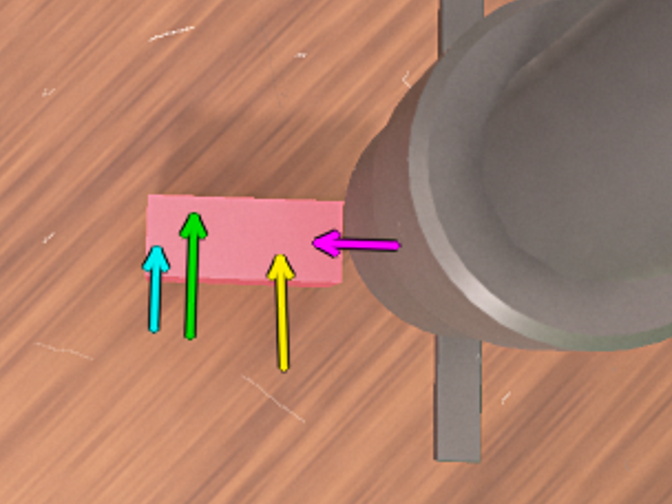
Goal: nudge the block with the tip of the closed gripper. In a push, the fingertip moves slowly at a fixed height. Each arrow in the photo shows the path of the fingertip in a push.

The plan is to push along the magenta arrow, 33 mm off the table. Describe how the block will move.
It slides along with almost no turn.
